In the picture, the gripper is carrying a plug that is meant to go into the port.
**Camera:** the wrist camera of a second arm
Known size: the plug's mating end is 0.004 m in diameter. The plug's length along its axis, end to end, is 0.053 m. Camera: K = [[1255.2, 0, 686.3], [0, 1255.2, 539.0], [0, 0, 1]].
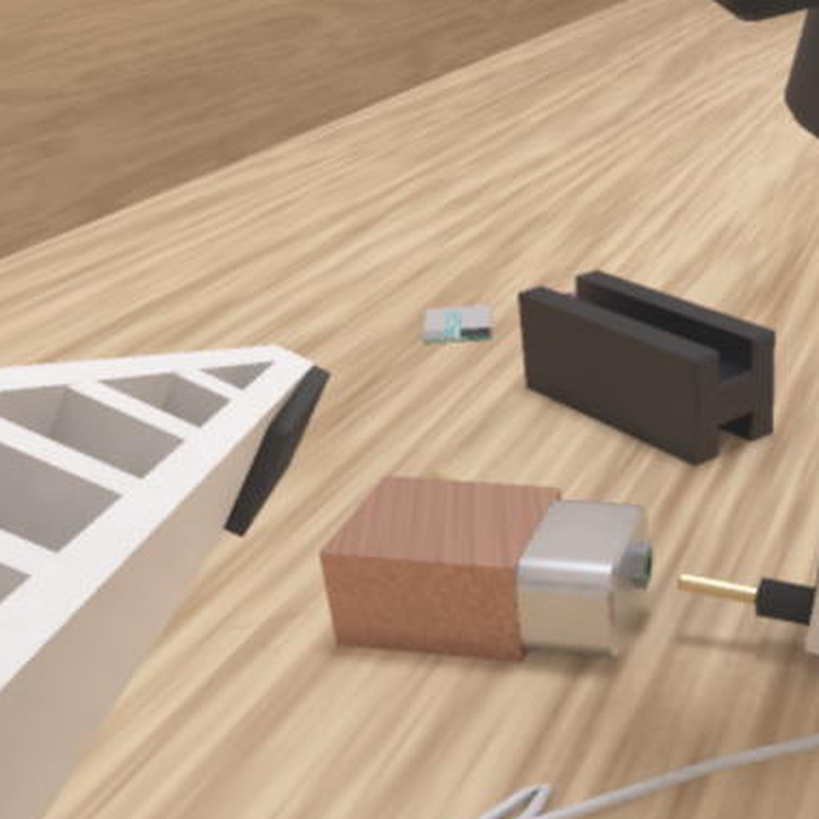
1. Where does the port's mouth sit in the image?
(648, 565)
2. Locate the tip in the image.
(679, 580)
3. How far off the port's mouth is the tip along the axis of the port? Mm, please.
8.0 mm
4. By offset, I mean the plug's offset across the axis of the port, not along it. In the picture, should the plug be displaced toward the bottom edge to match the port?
No
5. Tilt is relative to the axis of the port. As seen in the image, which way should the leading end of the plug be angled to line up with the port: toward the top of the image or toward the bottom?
bottom
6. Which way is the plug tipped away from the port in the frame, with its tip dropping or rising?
rising
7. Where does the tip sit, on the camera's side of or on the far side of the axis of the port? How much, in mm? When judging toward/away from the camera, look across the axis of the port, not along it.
Can't tell exactly from this view: somewhere between 12.0 mm to the camera's side and 1.0 mm to the camera's side. A closer look or another angle would help.
